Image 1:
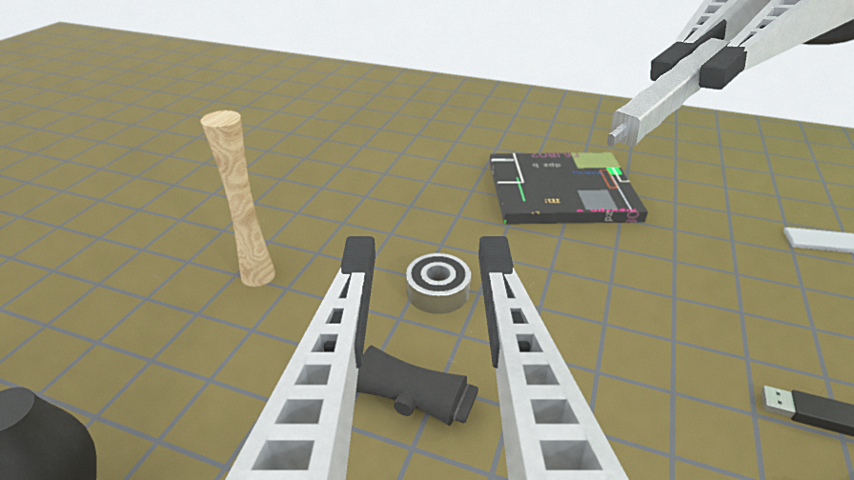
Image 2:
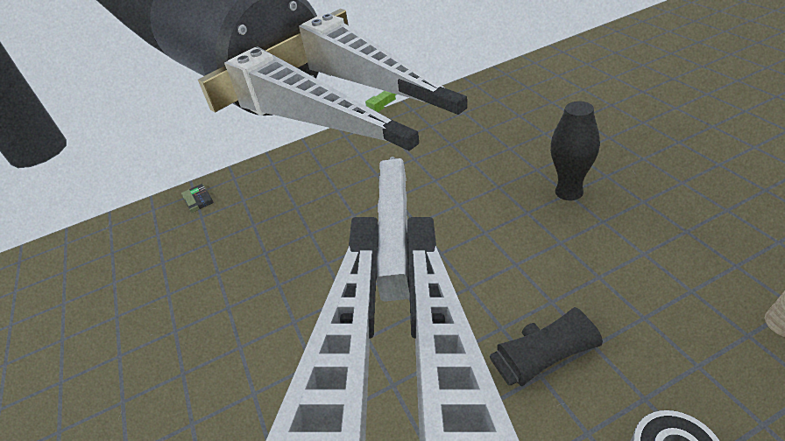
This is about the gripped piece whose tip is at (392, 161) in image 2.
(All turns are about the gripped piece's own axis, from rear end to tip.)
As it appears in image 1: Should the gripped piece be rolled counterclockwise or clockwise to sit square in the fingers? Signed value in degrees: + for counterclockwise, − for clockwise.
+8

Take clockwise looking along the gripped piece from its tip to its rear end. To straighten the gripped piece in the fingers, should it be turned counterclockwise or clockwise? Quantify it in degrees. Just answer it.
counterclockwise, 8°
